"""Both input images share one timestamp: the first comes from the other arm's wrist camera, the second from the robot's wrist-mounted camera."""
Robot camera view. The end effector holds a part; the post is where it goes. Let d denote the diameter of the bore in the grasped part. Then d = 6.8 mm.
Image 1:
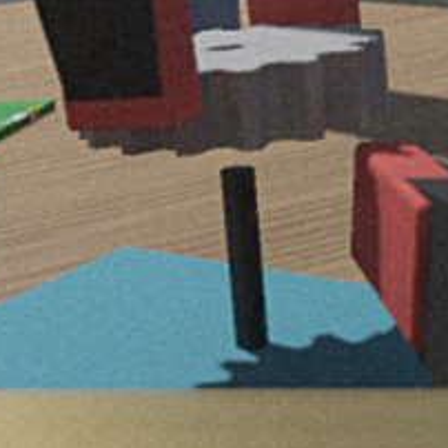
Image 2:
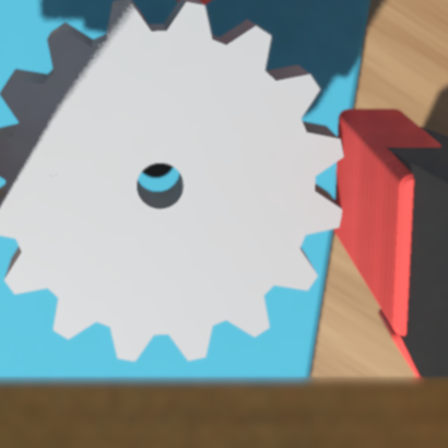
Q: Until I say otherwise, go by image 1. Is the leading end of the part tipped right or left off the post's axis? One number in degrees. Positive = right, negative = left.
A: 1

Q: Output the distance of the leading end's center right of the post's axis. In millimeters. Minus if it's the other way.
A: 0

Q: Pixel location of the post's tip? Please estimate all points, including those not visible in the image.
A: (237, 169)

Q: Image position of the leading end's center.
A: (232, 119)

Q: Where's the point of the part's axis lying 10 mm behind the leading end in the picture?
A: (226, 61)

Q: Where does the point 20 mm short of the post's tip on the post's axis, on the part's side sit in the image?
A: (227, 54)

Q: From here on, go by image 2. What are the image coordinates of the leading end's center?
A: (157, 169)

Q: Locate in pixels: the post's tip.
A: (155, 159)

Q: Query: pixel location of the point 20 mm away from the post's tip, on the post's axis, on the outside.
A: (160, 182)

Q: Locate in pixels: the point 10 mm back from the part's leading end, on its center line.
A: (159, 182)

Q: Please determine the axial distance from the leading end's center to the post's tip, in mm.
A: 9

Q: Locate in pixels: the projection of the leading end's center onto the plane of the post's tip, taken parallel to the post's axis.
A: (155, 159)

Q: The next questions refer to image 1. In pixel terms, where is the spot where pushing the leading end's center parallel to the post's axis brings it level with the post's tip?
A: (237, 169)

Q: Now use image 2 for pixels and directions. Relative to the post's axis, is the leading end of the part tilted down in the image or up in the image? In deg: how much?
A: 1 degree up
